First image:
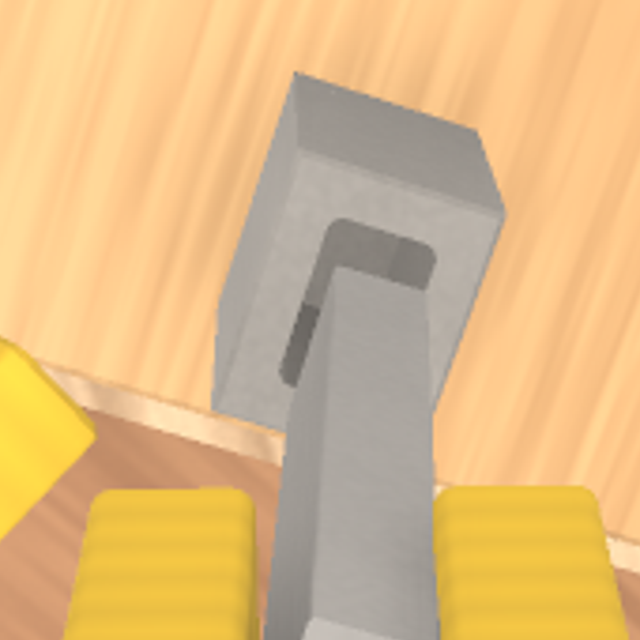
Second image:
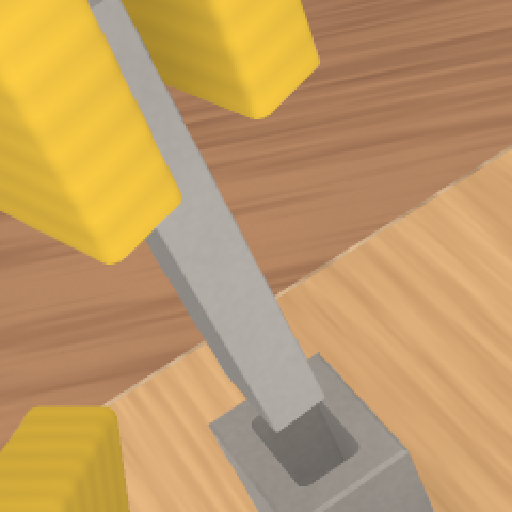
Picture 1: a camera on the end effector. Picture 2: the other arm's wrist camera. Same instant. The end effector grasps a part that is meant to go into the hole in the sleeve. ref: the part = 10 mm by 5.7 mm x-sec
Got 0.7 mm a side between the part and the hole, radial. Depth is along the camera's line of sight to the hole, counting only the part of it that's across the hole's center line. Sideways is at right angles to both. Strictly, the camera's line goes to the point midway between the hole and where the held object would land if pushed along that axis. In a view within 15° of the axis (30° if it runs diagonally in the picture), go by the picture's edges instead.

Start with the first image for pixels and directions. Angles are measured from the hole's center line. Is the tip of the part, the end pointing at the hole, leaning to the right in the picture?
Yes
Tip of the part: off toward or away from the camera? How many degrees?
Toward, 2°
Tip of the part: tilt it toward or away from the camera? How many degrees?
Away, 2°
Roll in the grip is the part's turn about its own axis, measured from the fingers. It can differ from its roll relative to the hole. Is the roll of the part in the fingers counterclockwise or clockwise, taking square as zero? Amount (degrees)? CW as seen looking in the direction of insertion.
clockwise, 18°
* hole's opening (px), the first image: [357, 315]
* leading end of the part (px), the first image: [356, 355]
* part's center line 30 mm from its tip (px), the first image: [347, 574]
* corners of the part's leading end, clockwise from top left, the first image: [335, 264], [428, 292], [377, 443], [286, 416]
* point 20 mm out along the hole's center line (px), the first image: [369, 426]
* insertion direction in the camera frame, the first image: [-0.03, -0.34, 0.94]
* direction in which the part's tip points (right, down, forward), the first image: [0.02, -0.37, 0.93]
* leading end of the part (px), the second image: [274, 384]
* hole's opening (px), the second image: [304, 435]
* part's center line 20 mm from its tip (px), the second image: [194, 241]
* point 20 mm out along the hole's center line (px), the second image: [234, 297]
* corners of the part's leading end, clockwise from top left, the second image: [224, 372], [272, 337], [326, 396], [276, 433]
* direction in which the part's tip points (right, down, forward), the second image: [0.21, 0.60, 0.77]
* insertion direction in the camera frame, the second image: [0.21, 0.64, 0.74]
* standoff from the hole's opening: 0.008 m
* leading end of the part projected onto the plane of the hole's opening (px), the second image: [301, 437]
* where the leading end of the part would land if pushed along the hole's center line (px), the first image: [352, 313]
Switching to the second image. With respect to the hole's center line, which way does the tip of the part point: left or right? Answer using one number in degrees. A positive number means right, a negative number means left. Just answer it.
2
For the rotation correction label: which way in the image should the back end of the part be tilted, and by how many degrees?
Right, 2°
